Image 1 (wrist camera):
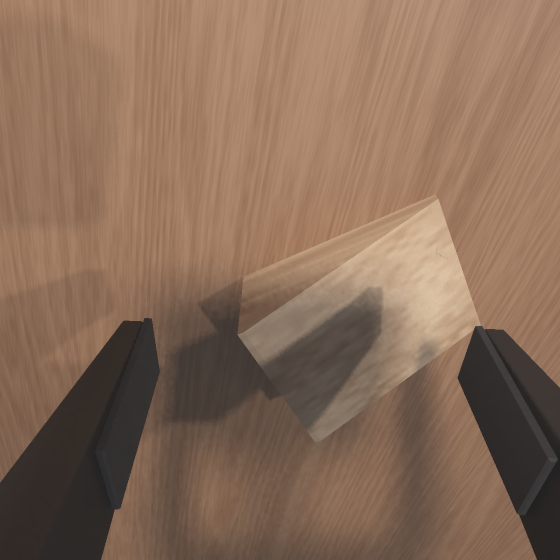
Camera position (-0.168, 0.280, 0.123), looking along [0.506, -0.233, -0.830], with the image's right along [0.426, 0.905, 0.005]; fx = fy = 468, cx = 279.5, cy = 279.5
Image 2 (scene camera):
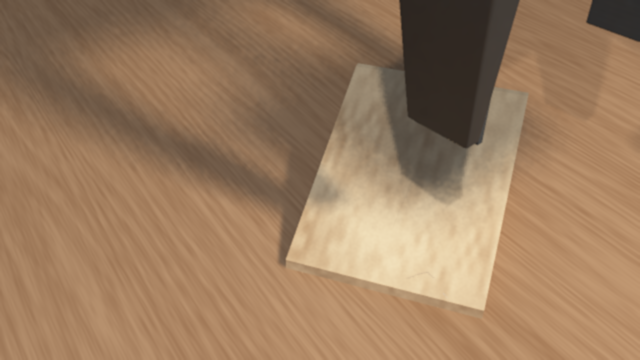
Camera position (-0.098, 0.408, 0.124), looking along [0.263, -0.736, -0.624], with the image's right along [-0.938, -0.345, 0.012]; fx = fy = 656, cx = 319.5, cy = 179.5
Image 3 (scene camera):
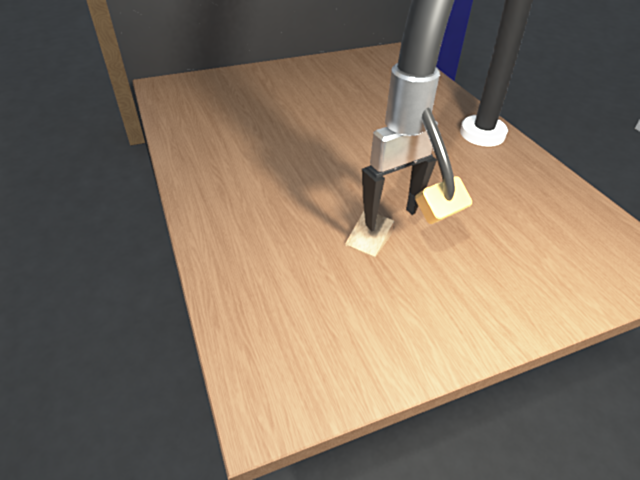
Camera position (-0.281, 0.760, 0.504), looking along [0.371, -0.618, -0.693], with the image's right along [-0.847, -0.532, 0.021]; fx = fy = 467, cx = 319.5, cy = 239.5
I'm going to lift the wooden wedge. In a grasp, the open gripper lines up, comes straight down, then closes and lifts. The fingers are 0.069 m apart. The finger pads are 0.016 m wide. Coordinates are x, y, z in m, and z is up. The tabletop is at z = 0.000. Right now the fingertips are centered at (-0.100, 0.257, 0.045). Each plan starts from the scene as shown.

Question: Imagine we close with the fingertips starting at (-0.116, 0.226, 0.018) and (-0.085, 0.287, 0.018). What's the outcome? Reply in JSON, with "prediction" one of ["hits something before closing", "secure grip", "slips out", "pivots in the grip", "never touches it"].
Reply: {"prediction": "slips out"}

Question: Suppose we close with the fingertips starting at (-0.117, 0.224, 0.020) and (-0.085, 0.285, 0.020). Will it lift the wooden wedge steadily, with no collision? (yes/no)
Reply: no

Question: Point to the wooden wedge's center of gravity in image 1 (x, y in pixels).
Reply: (344, 326)

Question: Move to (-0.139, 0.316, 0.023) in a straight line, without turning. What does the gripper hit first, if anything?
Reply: Nothing
